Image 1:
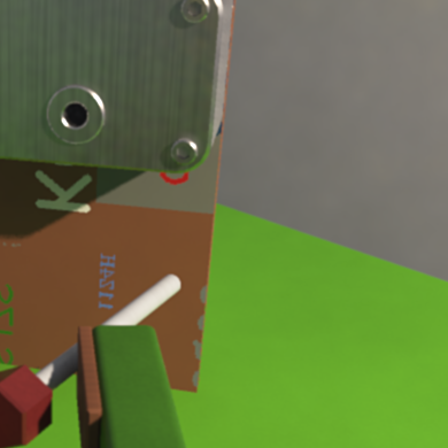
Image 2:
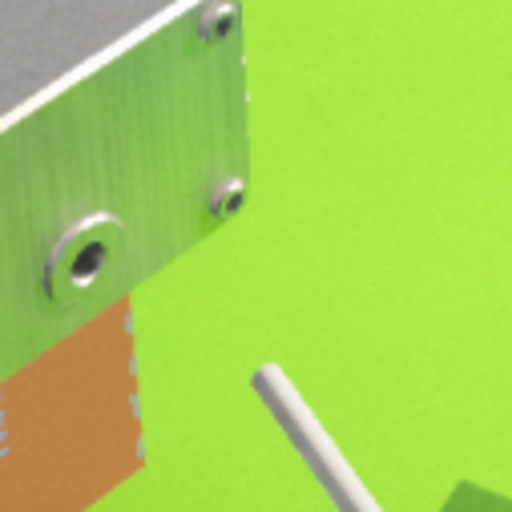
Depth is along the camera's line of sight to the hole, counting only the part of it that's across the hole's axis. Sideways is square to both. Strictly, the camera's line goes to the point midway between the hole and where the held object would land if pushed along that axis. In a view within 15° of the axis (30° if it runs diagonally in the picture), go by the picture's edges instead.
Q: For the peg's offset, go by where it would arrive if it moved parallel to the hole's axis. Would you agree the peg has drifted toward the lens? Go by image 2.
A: No
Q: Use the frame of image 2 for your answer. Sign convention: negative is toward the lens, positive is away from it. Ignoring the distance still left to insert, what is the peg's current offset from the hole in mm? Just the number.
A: 42
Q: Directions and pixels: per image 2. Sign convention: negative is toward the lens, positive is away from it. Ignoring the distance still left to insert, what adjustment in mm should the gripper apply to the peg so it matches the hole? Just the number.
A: -42
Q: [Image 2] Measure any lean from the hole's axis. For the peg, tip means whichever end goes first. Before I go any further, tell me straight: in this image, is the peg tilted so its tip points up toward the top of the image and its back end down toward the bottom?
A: Yes
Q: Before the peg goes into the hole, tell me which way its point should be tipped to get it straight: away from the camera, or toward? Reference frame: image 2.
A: Toward
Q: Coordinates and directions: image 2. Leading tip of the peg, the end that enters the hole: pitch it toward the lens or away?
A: Toward the lens
